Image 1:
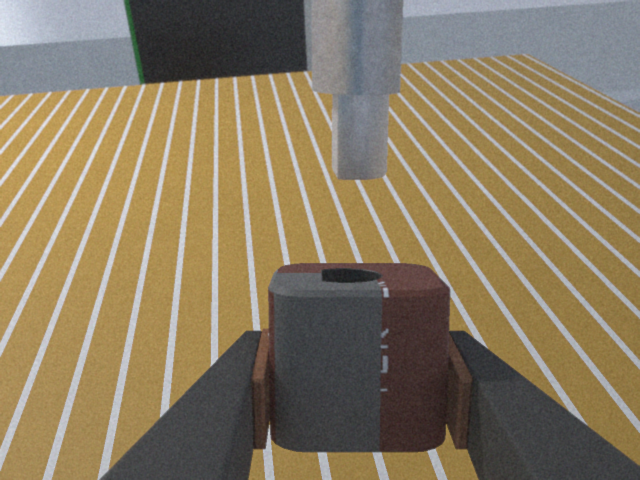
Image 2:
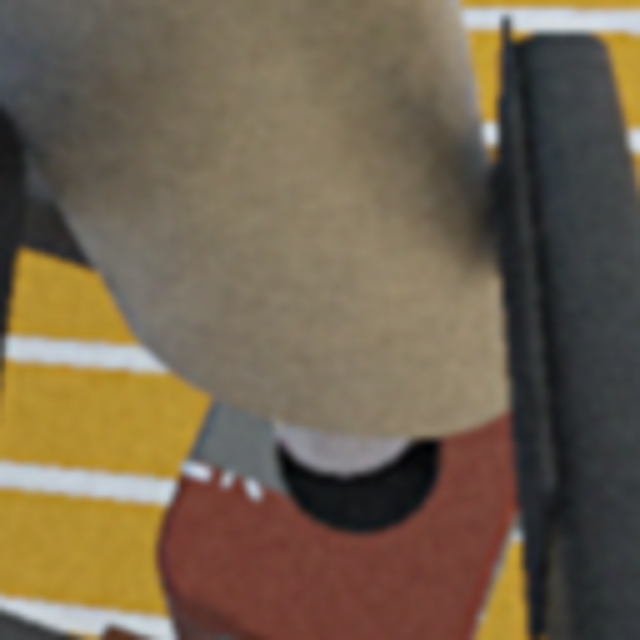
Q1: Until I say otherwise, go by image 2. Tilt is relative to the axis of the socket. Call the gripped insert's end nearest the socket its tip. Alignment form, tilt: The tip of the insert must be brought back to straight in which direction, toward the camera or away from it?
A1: The tip must be brought back 3° away from the camera.
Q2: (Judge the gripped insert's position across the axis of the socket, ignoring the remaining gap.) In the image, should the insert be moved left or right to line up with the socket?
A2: Right
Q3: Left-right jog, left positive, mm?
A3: -1.1 mm
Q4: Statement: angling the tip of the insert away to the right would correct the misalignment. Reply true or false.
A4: false
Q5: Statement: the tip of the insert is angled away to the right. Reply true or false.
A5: true
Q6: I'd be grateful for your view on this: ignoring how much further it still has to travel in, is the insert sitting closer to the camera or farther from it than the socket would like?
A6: closer
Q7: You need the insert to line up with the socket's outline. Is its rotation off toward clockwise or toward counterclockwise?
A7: It's off toward counterclockwise.
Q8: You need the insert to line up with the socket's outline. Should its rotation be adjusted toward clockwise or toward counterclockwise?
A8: It should be adjusted toward clockwise.
